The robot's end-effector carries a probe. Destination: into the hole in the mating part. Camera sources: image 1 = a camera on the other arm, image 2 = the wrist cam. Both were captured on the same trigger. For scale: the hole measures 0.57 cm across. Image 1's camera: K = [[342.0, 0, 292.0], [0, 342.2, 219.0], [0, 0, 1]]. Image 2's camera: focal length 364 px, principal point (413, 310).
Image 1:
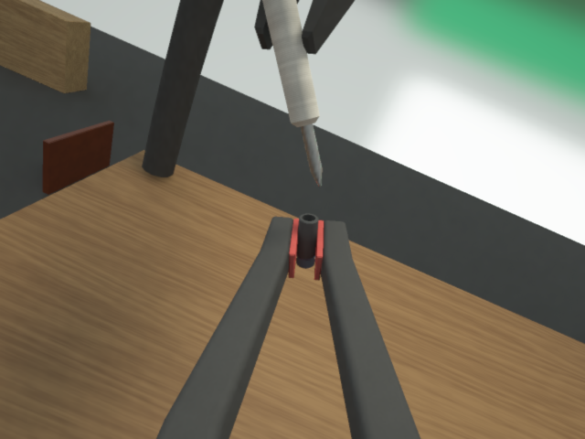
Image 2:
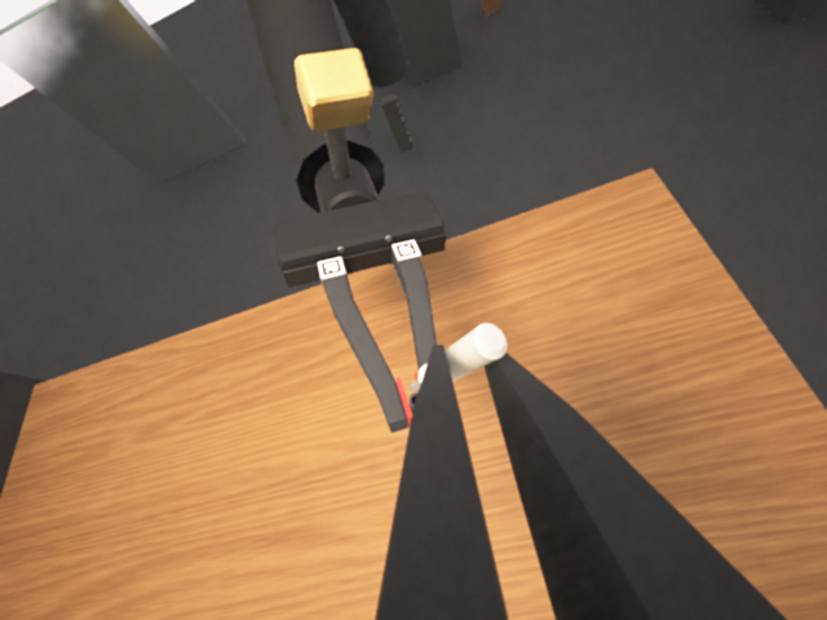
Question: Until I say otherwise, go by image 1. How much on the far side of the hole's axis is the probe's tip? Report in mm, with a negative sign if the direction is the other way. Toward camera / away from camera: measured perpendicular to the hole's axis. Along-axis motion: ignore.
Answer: -1.5
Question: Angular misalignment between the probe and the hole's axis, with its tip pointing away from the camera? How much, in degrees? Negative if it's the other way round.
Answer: -10.7
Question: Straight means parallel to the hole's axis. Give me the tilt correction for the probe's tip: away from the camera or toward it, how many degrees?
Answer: Away from the camera, 10.7°
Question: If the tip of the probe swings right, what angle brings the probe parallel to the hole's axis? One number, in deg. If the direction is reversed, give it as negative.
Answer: -17.0
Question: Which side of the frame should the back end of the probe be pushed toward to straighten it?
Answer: Right
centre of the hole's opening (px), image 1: (308, 217)
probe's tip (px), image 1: (320, 187)
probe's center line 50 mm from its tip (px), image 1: (290, 51)
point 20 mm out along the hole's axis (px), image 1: (312, 173)
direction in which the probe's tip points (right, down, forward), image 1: [0.23, 0.93, 0.29]
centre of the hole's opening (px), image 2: (417, 400)
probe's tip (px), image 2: (409, 390)
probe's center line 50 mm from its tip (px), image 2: (457, 361)
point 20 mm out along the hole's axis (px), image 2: (417, 387)
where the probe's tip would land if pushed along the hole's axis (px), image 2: (409, 399)
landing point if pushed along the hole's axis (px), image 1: (317, 220)
